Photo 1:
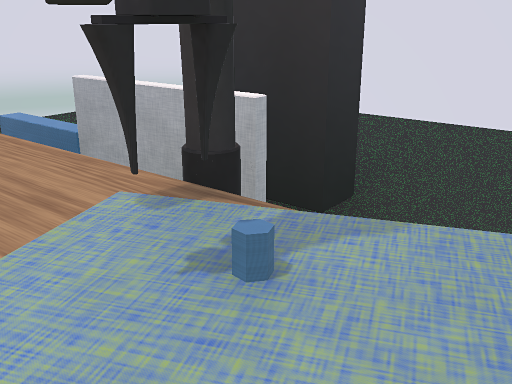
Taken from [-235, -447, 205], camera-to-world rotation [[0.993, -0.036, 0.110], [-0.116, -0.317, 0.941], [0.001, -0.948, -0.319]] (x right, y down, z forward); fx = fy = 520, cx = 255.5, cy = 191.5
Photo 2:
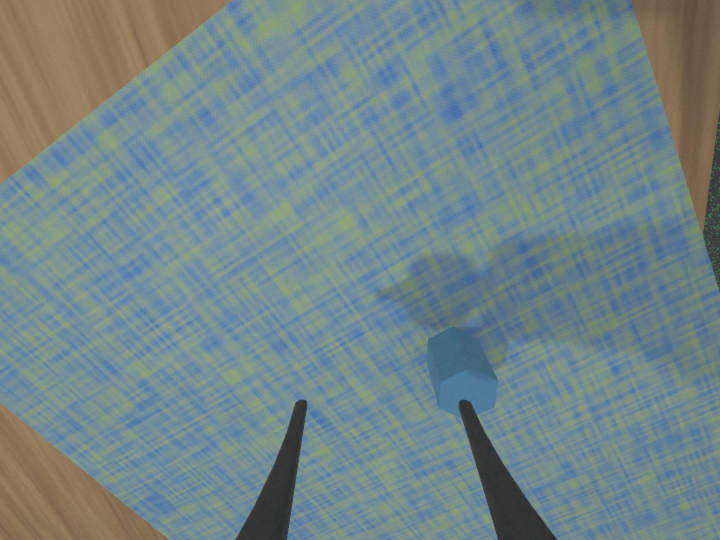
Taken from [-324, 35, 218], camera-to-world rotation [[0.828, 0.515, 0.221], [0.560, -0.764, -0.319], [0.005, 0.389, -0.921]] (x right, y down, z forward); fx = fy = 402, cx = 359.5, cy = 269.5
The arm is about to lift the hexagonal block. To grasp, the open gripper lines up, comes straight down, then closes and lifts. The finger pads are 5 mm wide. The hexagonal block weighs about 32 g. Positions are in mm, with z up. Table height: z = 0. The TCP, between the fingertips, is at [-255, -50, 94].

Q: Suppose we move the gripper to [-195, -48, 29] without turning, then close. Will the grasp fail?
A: No.

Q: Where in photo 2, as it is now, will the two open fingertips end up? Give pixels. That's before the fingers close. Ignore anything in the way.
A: [412, 368] and [515, 368]

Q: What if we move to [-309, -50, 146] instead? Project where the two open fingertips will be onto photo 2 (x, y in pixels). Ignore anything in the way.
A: [88, 455] and [334, 455]

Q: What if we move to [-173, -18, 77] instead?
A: [504, 412] and [635, 412]

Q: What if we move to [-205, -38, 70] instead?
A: [418, 398] and [545, 398]

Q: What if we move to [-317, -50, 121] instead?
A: [114, 373] and [315, 373]
